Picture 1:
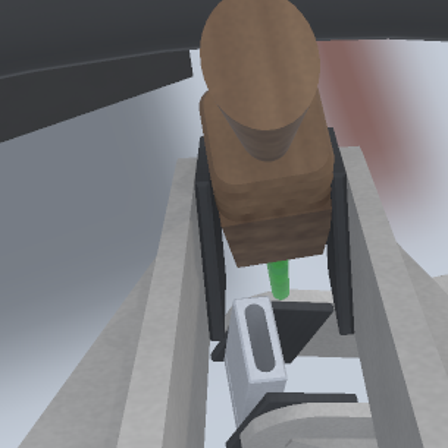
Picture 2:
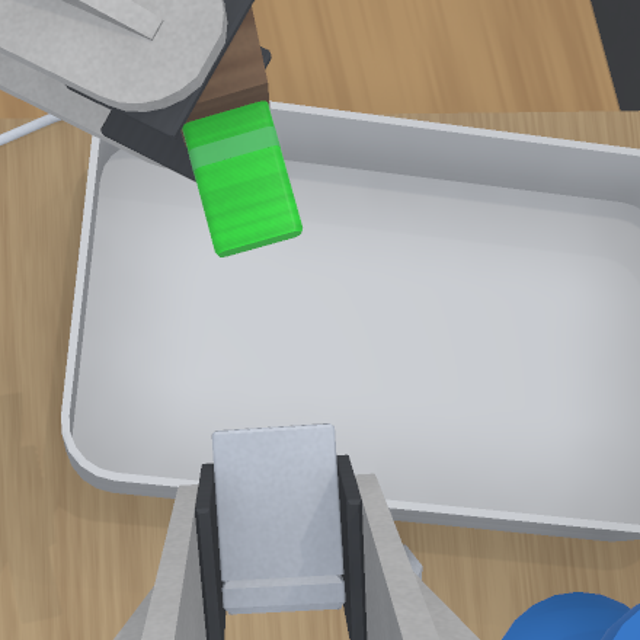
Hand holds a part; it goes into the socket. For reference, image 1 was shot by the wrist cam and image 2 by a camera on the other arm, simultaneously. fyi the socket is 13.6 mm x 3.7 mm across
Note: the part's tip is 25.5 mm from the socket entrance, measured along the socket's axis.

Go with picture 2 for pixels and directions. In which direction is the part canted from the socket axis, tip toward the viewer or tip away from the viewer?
Toward
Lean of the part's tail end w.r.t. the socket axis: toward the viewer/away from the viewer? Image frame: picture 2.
Away
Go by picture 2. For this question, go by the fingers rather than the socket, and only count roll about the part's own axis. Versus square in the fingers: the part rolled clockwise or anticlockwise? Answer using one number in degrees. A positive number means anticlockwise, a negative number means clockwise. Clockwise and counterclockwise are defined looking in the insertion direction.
6
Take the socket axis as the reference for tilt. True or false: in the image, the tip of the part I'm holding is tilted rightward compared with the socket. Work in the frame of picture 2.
True
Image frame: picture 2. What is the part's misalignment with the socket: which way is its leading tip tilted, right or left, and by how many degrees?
Right, 11 degrees
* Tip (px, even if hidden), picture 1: (275, 263)
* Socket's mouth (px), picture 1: (259, 337)
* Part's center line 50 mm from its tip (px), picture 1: (264, 123)
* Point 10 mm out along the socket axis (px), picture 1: (265, 310)
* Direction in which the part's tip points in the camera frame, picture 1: [0.14, 0.46, 0.88]
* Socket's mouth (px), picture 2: (272, 427)
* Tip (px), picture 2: (259, 244)
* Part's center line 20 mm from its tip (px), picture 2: (224, 113)
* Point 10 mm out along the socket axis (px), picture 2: (268, 355)
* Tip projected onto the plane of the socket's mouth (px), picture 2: (271, 427)
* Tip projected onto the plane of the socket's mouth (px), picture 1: (259, 337)
